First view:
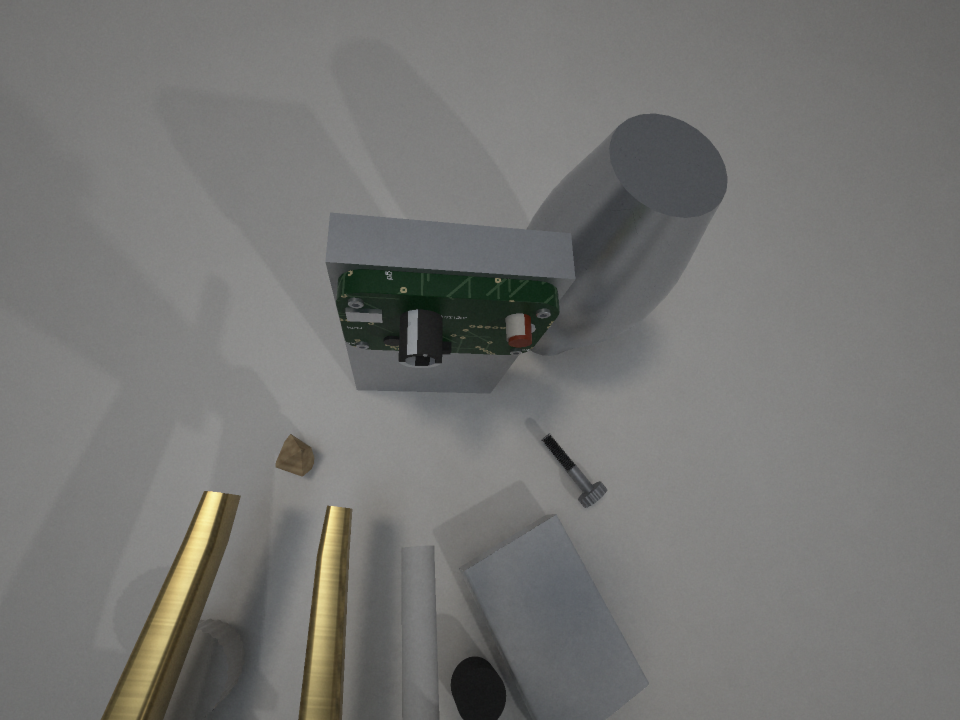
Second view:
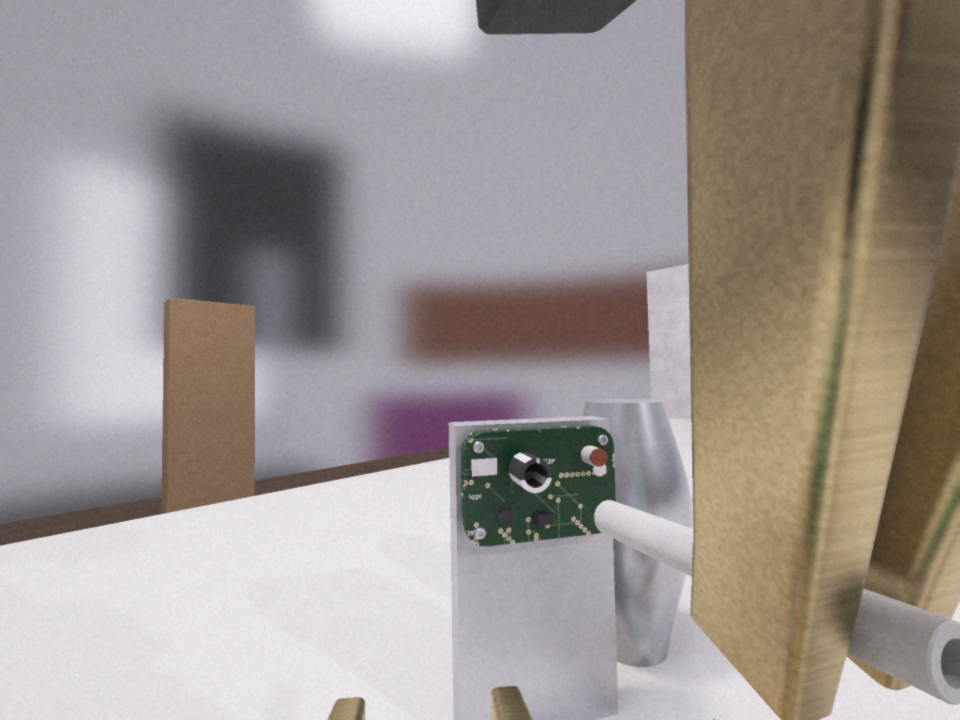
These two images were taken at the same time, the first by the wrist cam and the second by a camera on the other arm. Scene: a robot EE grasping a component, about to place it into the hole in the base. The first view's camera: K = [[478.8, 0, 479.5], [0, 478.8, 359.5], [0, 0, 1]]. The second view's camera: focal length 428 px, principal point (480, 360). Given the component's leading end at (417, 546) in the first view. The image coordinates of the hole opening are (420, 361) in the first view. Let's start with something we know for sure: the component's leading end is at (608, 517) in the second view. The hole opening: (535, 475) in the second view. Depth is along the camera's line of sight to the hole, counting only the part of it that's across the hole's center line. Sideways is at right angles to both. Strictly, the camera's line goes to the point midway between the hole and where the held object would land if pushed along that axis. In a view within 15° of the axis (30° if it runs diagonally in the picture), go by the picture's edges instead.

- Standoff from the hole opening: 49.0 mm
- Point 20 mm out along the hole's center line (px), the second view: (559, 489)
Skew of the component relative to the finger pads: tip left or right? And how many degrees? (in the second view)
Left, 2°
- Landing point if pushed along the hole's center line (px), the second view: (536, 475)
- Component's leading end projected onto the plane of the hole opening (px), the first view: (421, 361)
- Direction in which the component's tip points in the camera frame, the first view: [-0.07, -0.92, 0.38]
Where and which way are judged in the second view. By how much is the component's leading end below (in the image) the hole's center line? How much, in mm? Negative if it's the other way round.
-0.3
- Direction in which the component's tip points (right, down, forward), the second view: [-0.27, 0.12, 0.96]
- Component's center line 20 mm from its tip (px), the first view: (419, 638)
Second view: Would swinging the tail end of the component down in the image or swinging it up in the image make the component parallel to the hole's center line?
Down
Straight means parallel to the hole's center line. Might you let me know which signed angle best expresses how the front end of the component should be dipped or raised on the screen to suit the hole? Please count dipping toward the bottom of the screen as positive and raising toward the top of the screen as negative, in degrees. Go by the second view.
-4°
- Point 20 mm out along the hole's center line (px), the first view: (419, 431)
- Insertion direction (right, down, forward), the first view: [-0.02, -0.94, 0.33]
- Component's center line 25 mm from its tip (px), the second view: (681, 547)
